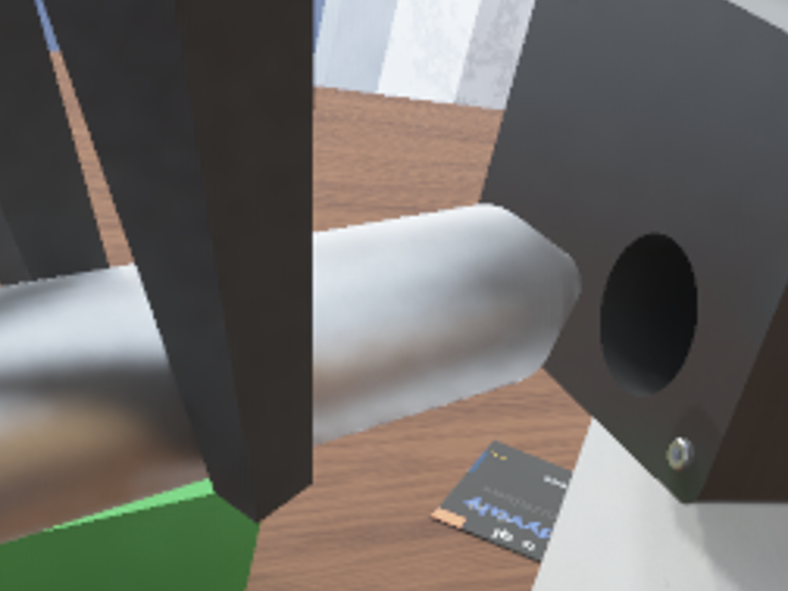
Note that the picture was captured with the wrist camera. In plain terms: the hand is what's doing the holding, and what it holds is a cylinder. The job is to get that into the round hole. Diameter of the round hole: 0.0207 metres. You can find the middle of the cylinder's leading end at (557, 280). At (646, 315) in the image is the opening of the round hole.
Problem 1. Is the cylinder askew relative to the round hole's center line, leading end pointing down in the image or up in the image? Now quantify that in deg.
up, 13°
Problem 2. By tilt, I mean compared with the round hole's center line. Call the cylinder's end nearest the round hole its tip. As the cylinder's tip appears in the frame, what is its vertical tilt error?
Tip tilted up
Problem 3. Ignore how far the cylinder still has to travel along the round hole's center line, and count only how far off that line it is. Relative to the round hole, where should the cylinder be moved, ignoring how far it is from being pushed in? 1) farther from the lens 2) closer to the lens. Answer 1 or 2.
1
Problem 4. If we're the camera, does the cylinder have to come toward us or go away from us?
away from us
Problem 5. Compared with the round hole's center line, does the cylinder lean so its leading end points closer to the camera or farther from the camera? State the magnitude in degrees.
farther, 17°
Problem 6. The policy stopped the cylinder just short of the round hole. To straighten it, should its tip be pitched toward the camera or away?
Its tip should be pitched toward the camera.
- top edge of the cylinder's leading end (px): (556, 250)
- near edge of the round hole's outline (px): (696, 321)
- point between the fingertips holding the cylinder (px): (176, 434)
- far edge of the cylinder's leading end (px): (535, 280)
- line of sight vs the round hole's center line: 52°
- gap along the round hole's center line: 16.8 mm
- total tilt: 21°
